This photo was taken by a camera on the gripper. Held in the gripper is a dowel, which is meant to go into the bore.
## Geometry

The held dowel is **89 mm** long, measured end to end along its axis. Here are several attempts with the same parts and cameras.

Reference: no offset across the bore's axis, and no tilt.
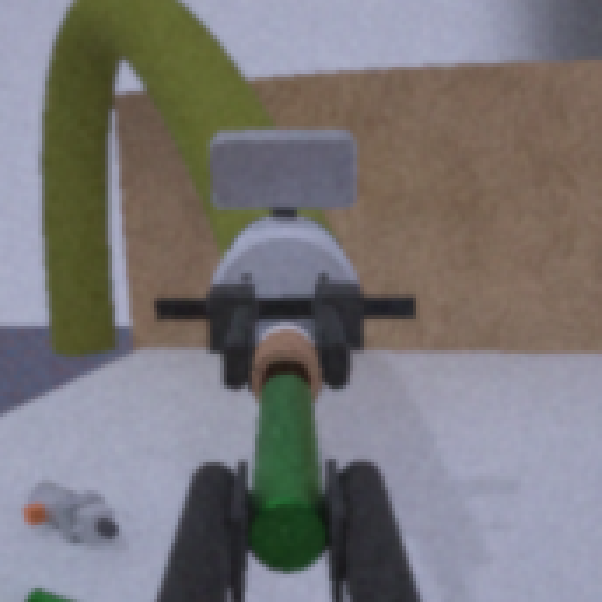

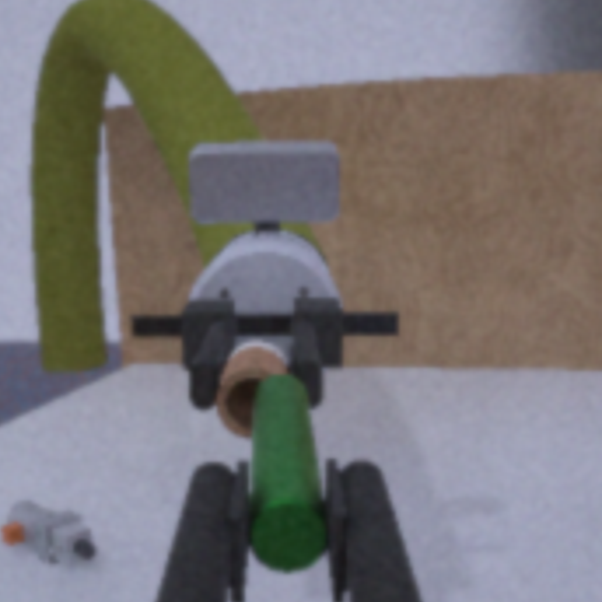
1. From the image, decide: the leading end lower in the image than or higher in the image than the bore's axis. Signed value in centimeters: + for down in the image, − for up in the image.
-0.3

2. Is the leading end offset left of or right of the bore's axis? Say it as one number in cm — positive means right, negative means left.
0.8

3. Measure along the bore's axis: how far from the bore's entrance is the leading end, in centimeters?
Can't tell exactly from nearly end-on: roughly 0 to 0.9 cm. A side view would settle it.

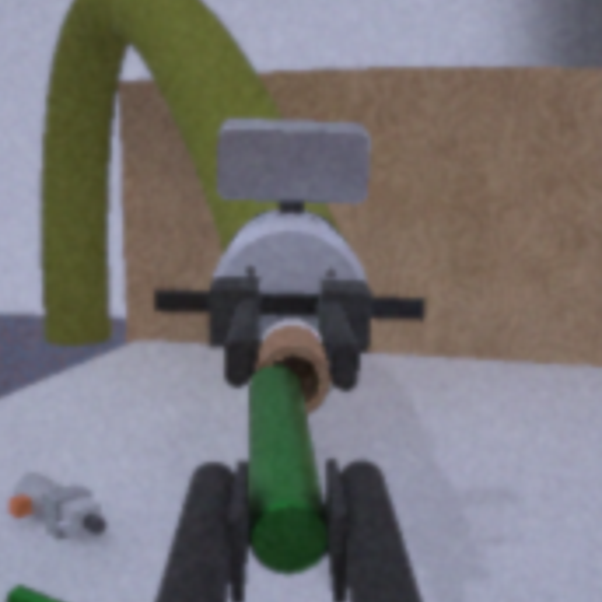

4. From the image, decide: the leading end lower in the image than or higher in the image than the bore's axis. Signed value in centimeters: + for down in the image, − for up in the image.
0.1

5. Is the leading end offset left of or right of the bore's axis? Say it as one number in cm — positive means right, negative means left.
-0.5

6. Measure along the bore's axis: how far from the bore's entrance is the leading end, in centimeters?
Can't tell exactly from nearly end-on: roughly 0 to 0.7 cm. A side view would settle it.

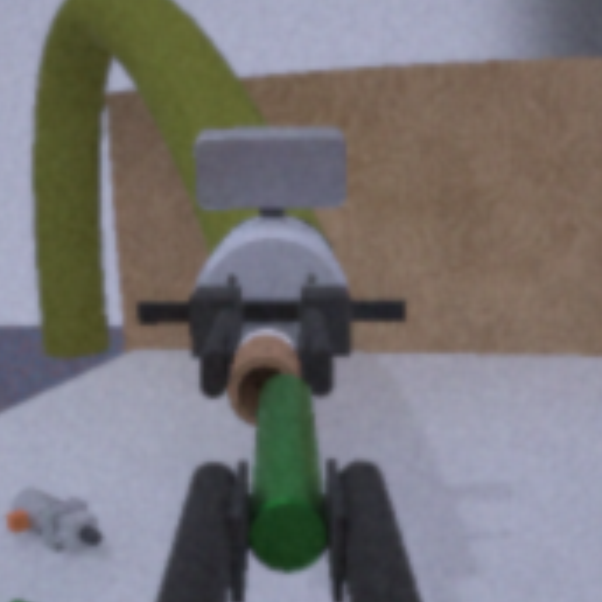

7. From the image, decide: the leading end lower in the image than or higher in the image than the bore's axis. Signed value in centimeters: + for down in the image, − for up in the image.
0.0

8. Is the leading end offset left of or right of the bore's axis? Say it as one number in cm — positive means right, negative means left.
0.6

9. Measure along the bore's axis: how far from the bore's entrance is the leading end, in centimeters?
Can't tell exactly from nearly end-on: roughly 0 to 0.9 cm. A side view would settle it.

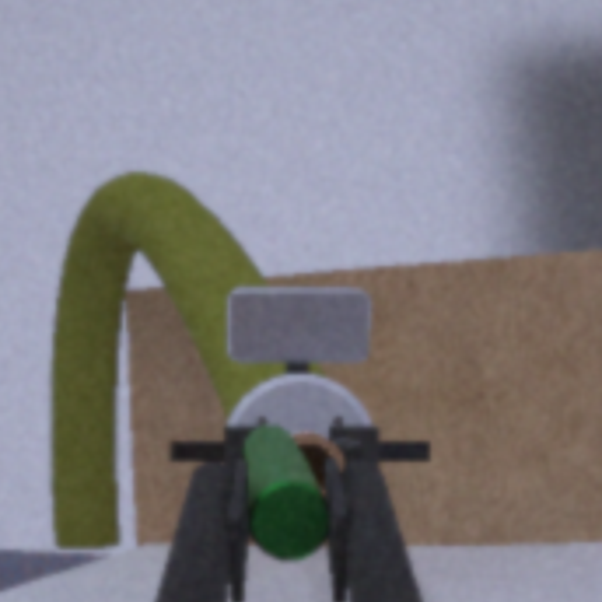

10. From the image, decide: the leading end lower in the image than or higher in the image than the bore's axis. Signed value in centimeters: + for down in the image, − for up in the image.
-0.6

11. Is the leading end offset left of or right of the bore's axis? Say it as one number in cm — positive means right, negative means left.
-1.1

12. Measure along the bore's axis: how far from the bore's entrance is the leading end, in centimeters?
Can't tell exactly from nearly end-on: roughly 0 to 1.8 cm. A side view would settle it.

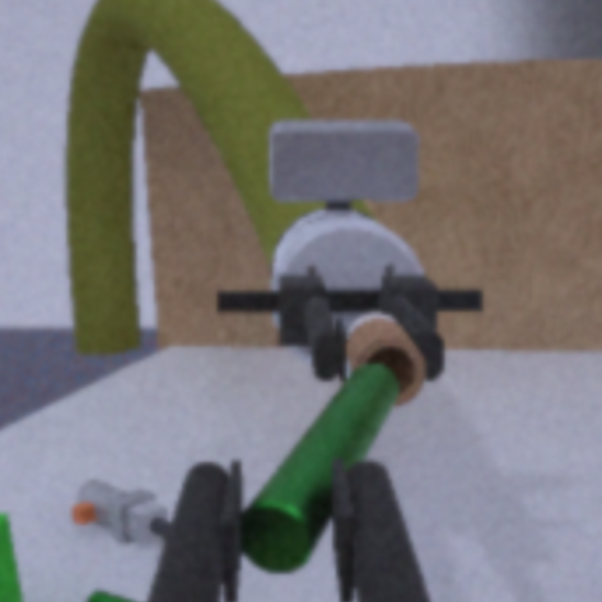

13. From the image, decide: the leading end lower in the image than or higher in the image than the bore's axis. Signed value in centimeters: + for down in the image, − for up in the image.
0.1

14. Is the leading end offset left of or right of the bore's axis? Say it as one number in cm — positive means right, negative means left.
-0.6

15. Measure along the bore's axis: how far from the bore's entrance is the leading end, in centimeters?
Can't tell exactly from nearly end-on: roughly 0 to 1.7 cm. A side view would settle it.
